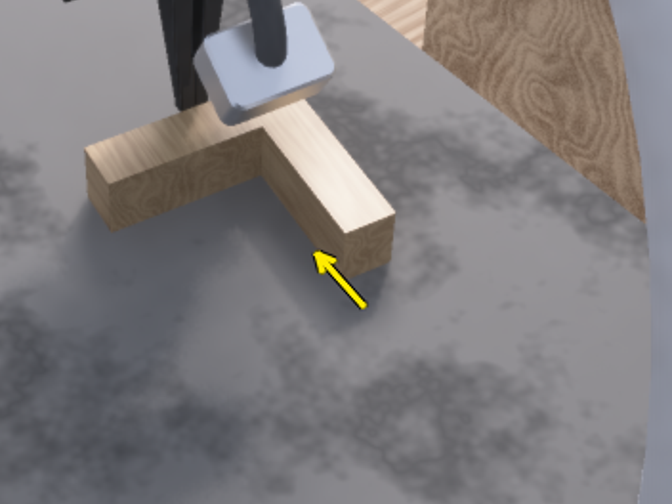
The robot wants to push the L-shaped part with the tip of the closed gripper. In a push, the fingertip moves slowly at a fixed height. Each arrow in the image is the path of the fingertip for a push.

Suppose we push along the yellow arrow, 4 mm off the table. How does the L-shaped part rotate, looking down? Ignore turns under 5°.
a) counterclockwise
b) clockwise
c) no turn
c
